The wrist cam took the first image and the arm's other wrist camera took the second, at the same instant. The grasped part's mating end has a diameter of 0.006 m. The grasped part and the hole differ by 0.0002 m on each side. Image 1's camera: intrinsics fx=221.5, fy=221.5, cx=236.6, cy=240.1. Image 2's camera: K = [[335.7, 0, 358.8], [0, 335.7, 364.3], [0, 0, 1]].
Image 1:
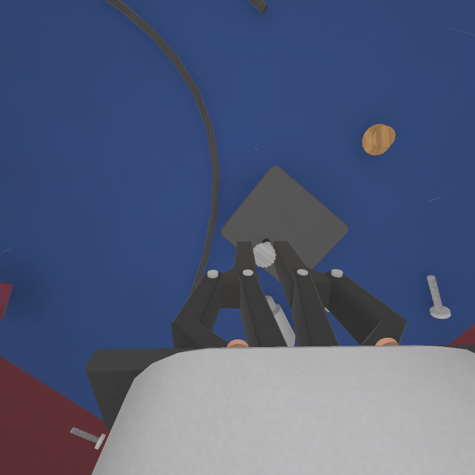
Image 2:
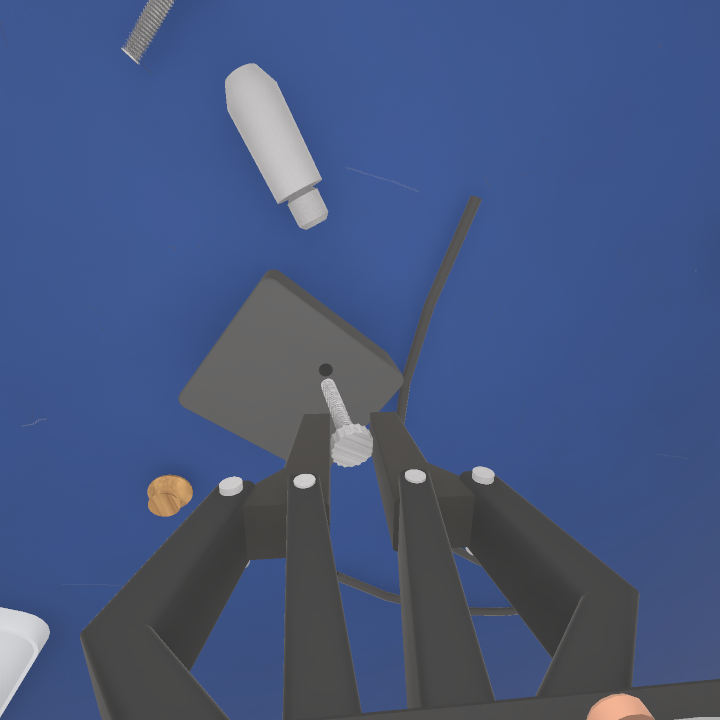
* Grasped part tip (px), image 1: (267, 245)
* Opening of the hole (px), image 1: (266, 242)
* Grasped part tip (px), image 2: (327, 384)
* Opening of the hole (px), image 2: (325, 370)
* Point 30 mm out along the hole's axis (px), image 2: (331, 402)
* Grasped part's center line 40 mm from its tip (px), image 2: (353, 449)
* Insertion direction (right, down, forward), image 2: [-0.16, -0.38, 0.91]
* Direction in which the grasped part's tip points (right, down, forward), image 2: [-0.28, -0.47, 0.84]
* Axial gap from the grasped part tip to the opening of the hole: 13 mm
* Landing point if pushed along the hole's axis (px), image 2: (325, 371)
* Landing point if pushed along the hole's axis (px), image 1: (266, 241)

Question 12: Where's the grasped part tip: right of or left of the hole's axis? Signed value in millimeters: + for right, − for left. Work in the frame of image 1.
0

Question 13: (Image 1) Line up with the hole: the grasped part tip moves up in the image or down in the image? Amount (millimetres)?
Down, 1 mm

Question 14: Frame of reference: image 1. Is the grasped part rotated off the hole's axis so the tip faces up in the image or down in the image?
Down

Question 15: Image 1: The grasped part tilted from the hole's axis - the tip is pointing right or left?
Right

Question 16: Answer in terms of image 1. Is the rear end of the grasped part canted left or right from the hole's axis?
Left
